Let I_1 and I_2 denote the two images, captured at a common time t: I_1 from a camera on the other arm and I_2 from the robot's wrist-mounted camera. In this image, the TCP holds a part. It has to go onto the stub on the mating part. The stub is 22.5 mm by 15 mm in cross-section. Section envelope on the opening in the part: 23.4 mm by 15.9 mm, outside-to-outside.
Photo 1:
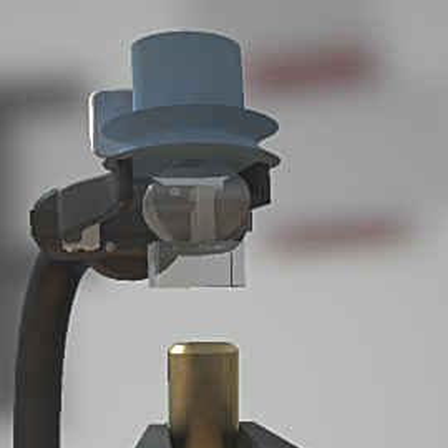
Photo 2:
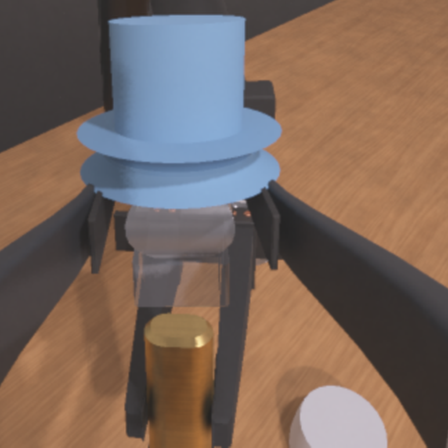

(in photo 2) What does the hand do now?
Twist the part 3° clockwise, as seen from its rear end. Move the part 1.2 mm left and 4.2 mm to the far side. Then slide it straight on.

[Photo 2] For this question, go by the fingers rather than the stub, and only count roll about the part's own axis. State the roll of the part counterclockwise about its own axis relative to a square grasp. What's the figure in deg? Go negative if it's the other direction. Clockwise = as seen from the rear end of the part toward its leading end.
-2

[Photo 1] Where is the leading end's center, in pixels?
(195, 287)

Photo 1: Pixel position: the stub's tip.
(203, 343)

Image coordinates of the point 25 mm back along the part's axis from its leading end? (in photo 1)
(193, 208)

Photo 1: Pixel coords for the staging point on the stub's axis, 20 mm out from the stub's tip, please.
(202, 279)

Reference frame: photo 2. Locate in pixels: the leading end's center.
(181, 286)

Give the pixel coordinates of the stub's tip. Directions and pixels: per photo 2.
(178, 325)

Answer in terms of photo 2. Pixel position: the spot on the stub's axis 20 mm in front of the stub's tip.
(177, 271)

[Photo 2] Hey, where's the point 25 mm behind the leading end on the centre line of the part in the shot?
(180, 211)

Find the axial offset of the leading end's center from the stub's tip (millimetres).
17.6 mm

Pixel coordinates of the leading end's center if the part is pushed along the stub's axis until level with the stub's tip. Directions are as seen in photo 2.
(182, 334)

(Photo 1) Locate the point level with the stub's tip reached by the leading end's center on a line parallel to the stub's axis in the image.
(196, 342)

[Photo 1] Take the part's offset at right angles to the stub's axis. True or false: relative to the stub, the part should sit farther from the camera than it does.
False

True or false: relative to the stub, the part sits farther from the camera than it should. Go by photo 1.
True
